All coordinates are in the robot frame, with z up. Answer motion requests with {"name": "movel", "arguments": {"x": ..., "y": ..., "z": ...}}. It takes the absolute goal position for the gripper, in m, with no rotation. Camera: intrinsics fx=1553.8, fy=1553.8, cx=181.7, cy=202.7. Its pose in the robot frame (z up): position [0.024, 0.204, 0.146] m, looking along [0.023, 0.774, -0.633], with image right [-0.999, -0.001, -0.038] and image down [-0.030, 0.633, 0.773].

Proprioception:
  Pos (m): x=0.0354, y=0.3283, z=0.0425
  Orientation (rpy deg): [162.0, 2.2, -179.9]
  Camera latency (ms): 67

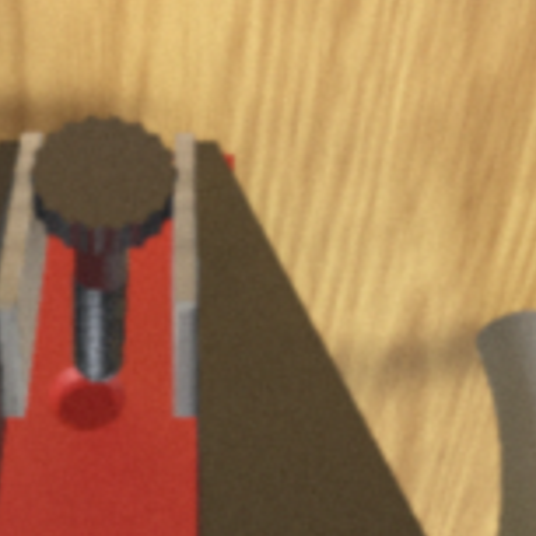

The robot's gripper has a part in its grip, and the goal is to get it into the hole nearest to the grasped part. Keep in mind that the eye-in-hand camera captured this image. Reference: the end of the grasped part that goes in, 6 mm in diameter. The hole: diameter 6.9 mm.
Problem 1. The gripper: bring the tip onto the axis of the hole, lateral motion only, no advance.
{"name": "movel", "arguments": {"x": 0.0369, "y": 0.3283, "z": 0.0438}}

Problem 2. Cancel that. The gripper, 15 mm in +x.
{"name": "movel", "arguments": {"x": 0.0504, "y": 0.3283, "z": 0.0425}}
